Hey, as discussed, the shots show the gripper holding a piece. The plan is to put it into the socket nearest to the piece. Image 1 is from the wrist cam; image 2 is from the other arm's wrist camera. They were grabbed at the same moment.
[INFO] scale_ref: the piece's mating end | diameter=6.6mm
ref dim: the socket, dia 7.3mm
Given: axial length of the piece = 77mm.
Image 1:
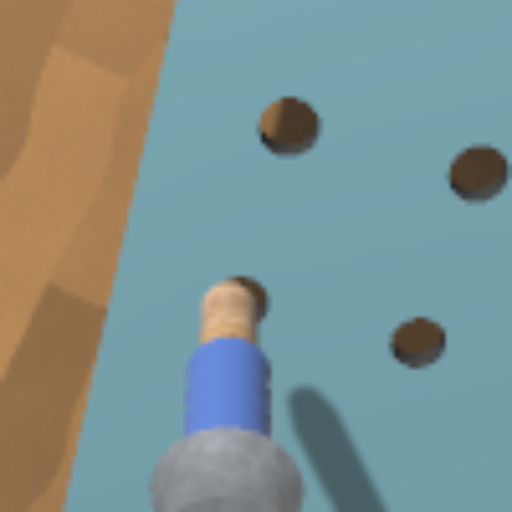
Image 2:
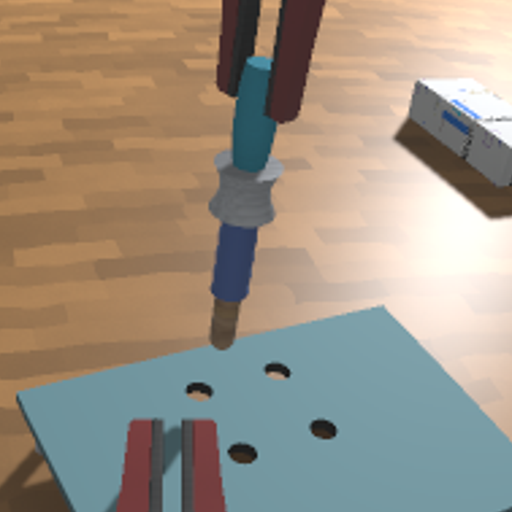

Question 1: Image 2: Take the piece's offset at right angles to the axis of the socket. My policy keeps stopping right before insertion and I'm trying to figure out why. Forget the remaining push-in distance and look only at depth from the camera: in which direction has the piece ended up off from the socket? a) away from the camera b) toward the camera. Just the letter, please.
a
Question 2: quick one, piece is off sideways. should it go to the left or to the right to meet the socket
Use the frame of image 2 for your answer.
to the left
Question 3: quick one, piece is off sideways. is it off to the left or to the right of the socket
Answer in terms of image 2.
to the right
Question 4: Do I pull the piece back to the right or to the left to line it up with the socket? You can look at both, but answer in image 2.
left
